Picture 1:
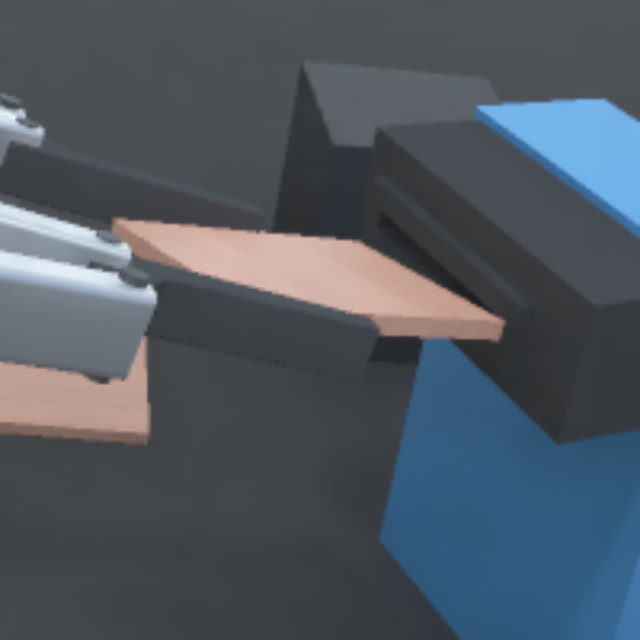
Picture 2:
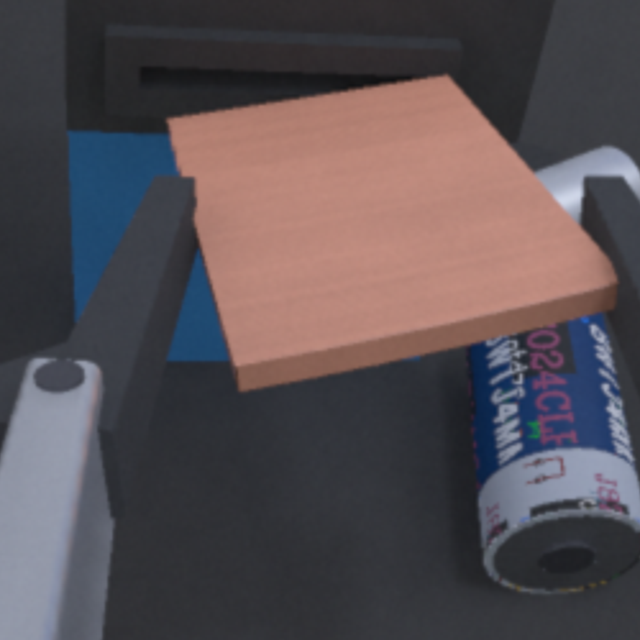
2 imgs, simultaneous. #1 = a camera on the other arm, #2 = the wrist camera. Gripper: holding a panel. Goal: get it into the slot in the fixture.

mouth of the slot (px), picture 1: (435, 270)
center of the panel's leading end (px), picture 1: (425, 288)
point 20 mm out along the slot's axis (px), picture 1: (350, 280)
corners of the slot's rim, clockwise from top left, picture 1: (380, 210), (500, 318), (495, 338), (376, 228)
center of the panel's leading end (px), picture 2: (311, 108)
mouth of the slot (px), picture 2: (282, 83)
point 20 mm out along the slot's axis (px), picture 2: (293, 164)
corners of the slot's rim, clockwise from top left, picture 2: (139, 66), (424, 76), (420, 98), (138, 89)
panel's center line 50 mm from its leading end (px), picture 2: (406, 279)
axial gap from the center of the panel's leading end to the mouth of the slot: 0.0048 m
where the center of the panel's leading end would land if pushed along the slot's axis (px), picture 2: (308, 89)
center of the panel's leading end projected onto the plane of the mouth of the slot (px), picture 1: (445, 285)
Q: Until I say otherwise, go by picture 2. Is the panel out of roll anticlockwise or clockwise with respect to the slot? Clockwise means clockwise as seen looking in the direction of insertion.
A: anticlockwise
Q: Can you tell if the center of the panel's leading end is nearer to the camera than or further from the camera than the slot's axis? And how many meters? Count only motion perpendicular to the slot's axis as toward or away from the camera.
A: further, 0.0019 m
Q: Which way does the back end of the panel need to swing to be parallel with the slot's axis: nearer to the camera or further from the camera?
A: further
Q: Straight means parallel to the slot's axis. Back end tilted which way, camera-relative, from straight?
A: Toward the camera.
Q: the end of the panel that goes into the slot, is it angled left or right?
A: left
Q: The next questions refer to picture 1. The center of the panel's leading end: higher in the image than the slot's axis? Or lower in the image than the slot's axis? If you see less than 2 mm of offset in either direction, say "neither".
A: lower
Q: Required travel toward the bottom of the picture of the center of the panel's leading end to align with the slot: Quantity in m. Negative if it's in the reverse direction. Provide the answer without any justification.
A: -0.0032
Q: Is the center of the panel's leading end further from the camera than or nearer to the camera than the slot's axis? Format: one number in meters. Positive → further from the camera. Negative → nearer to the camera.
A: -0.0029
